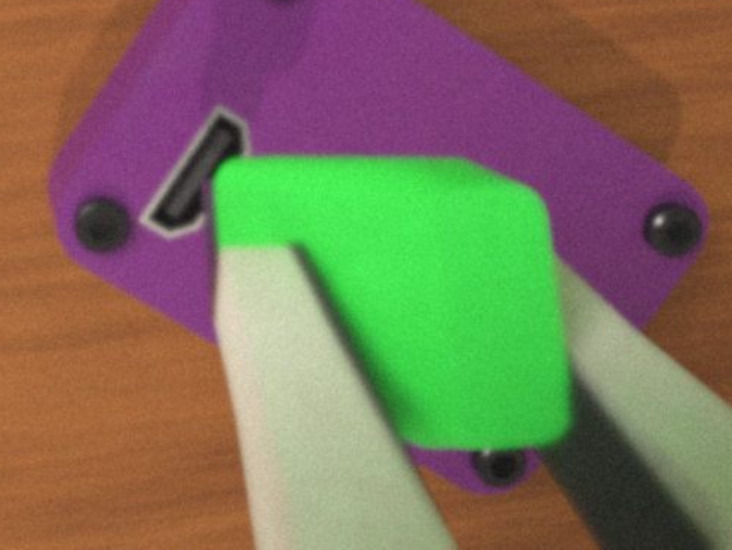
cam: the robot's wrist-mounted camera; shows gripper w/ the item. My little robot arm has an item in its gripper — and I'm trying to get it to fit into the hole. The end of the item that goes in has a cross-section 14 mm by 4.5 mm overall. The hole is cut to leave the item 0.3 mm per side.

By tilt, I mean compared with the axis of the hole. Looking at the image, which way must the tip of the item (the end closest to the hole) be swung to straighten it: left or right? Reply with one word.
right

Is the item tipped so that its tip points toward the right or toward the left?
Its tip points toward the left.

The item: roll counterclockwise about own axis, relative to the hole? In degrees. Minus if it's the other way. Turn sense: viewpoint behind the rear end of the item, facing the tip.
33

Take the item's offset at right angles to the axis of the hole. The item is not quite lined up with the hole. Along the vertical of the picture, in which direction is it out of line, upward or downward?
Downward

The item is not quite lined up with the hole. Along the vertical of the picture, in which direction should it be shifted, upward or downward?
Upward

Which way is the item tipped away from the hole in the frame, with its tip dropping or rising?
dropping

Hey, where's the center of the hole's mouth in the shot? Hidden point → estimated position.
(201, 177)

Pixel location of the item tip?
(226, 247)

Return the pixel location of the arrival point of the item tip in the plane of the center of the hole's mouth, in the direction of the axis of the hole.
(202, 210)

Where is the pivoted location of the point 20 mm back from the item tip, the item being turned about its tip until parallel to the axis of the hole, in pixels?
(292, 351)
